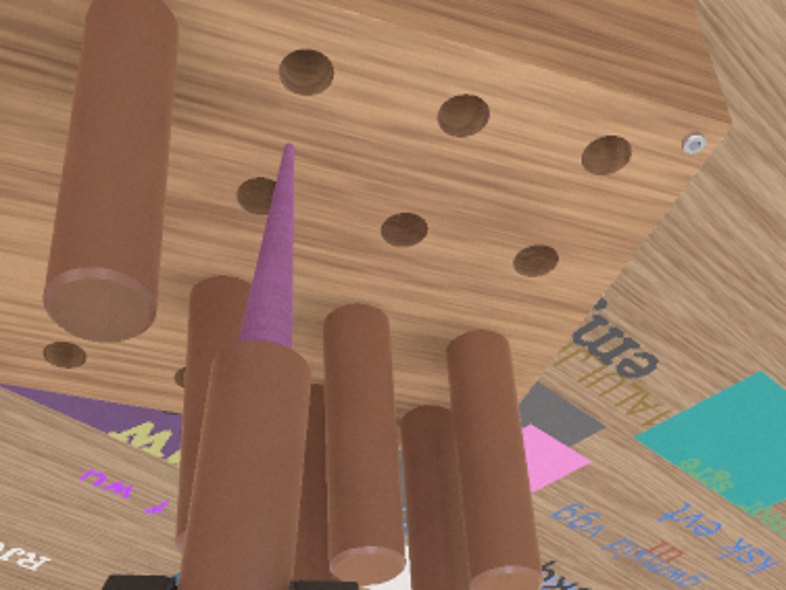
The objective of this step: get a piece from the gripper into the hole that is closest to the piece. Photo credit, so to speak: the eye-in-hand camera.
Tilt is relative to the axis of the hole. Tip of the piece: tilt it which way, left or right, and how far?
5.0° to the left

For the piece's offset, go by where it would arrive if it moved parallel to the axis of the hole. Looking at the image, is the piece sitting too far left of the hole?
Yes

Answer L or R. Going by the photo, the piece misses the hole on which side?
L

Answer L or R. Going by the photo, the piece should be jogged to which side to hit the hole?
R

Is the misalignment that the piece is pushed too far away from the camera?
Yes
